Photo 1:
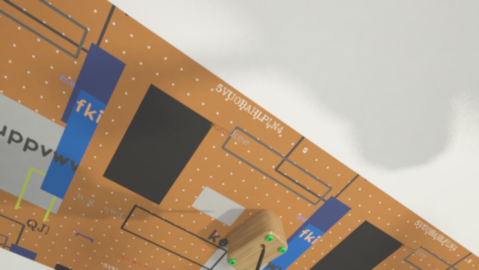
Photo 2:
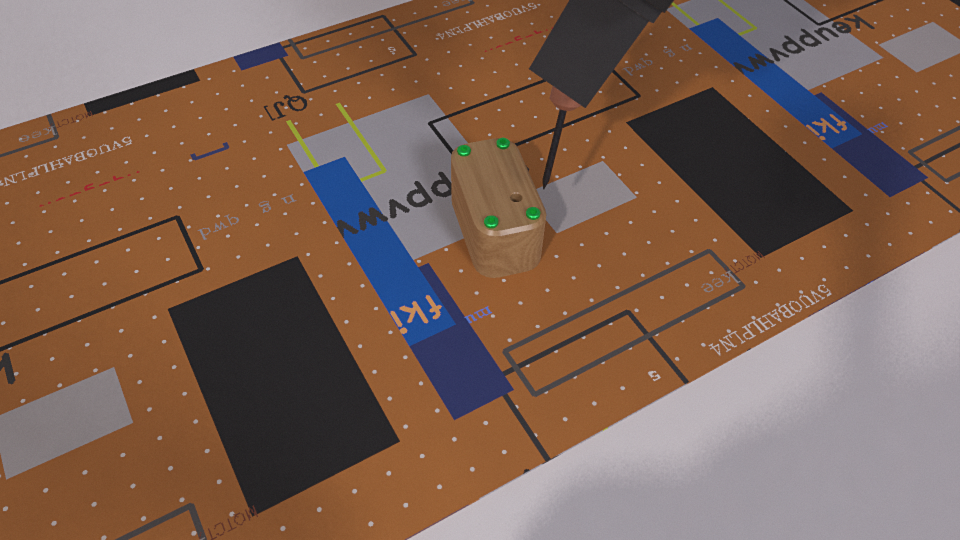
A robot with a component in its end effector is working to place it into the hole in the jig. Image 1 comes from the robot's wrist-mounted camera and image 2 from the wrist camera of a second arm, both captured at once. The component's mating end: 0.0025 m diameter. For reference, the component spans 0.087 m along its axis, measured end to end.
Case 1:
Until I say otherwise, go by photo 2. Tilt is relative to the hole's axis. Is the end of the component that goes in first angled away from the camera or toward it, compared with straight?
toward

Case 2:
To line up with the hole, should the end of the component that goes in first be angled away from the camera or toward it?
away

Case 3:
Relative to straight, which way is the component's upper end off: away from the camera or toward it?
Its upper end is off away from the camera.

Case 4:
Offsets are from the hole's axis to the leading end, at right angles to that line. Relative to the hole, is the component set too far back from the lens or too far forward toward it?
Too far forward toward the lens, 3.8 mm.

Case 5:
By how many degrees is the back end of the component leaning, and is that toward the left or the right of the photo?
7°, toward the right.

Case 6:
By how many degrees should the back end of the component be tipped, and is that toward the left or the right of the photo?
7°, toward the left.

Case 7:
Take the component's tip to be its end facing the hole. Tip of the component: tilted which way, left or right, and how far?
7° to the left

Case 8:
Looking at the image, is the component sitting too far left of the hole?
No
